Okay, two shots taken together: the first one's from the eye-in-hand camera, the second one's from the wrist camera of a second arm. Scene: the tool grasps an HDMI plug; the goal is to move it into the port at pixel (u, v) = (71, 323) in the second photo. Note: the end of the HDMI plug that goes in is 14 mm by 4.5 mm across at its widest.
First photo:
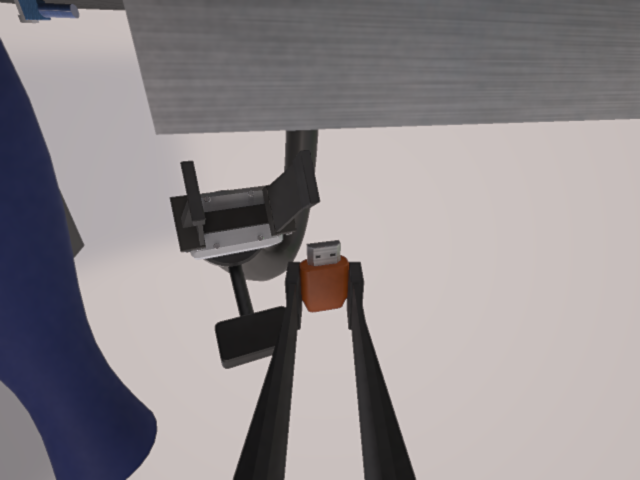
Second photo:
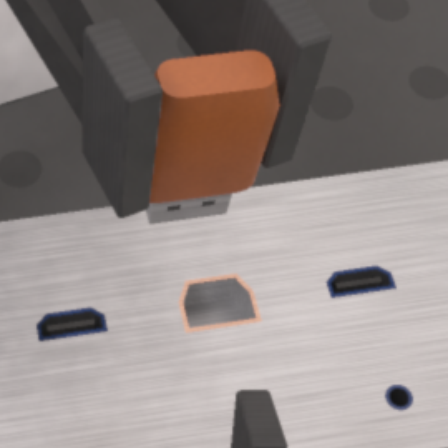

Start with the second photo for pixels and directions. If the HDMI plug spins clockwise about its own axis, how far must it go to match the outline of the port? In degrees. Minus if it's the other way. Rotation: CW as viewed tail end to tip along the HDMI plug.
1
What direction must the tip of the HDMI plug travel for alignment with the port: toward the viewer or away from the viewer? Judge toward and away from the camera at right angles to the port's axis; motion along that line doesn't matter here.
away
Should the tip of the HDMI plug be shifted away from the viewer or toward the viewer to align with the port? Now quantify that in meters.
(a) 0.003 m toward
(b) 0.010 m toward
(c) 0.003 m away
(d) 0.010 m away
c
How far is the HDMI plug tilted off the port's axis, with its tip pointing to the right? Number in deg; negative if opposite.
-1
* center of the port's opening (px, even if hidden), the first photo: [269, 102]
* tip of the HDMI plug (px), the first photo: [324, 244]
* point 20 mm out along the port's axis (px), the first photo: [273, 170]
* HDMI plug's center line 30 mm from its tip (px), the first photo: [324, 299]
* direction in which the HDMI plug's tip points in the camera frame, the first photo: [-0.01, -0.84, -0.54]
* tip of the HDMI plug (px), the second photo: [184, 209]
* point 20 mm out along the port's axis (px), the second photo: [70, 282]
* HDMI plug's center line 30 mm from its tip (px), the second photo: [212, 90]
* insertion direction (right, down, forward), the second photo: [-0.01, 0.42, 0.91]
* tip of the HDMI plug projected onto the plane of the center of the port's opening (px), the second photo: [158, 342]
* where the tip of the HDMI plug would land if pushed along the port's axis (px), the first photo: [328, 97]
